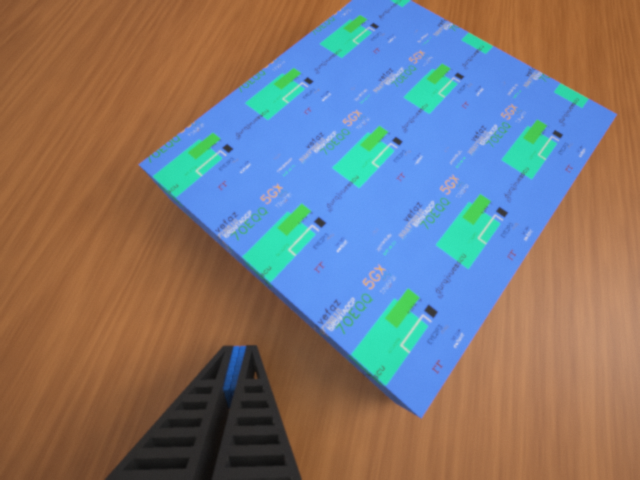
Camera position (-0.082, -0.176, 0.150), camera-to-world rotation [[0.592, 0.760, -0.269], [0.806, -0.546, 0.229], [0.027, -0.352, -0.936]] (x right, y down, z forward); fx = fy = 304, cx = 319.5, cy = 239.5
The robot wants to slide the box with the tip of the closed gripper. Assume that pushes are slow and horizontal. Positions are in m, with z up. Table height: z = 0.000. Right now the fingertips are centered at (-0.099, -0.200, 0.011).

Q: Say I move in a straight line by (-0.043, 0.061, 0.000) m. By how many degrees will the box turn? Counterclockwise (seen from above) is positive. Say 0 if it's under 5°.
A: -10

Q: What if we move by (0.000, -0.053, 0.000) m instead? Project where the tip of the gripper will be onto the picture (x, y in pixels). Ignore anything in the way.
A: (123, 442)
